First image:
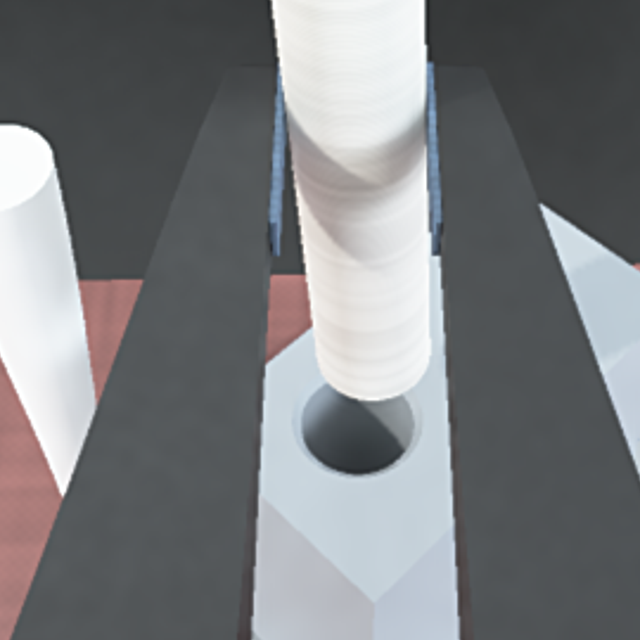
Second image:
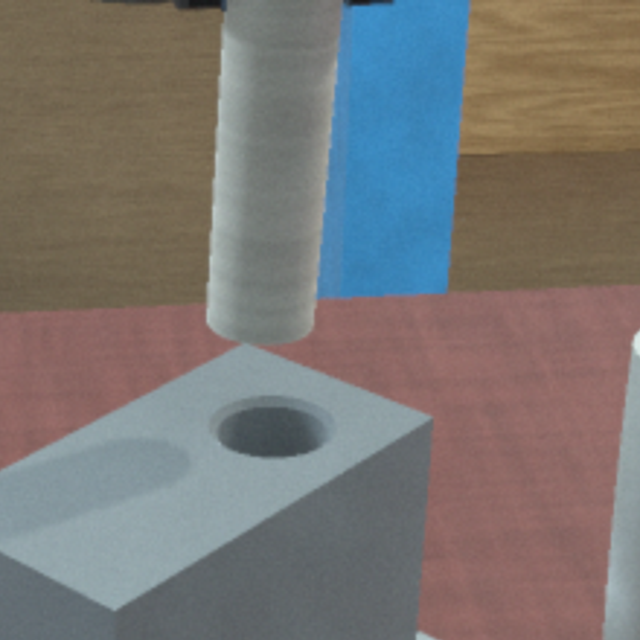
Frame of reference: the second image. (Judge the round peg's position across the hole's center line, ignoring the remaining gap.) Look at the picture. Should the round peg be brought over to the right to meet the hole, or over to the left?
right

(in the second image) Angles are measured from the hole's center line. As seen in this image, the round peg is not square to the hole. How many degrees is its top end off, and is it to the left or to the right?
3 degrees, to the right

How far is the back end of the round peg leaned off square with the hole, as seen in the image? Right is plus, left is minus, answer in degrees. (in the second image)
3°
